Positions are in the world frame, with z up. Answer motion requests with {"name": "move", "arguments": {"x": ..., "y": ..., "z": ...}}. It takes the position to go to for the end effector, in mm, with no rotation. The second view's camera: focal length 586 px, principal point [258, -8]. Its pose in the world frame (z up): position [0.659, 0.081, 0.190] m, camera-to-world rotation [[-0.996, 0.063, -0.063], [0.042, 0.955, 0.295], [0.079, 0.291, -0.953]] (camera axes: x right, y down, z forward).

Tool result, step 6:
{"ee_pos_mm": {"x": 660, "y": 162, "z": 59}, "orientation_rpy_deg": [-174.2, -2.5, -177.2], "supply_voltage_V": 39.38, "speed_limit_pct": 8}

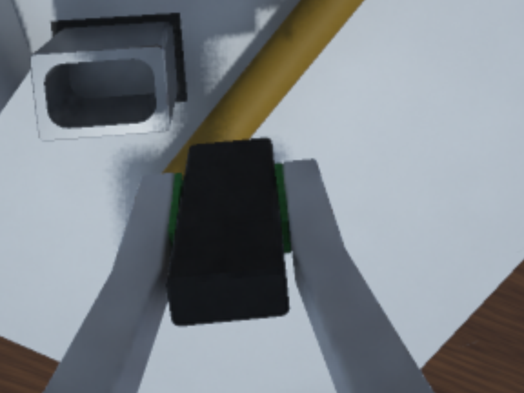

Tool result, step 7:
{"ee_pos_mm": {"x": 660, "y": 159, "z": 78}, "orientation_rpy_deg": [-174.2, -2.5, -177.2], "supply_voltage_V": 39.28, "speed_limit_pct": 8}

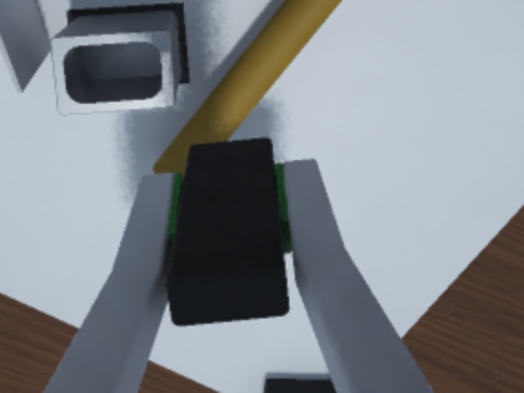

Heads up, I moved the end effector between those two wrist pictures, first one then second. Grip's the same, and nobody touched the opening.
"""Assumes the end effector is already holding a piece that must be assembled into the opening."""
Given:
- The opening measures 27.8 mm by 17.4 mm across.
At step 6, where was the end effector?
{"x": 660, "y": 162, "z": 59}
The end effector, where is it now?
{"x": 660, "y": 159, "z": 78}
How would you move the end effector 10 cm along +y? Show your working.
Now at {"x": 660, "y": 159, "z": 78}
Move by {"x": 0, "y": 100, "z": 0}
x: 660 + 0 = 660
y: 159 + 100 = 259
z: 78 + 0 = 78
Answer: {"name": "move", "arguments": {"x": 660, "y": 259, "z": 78}}
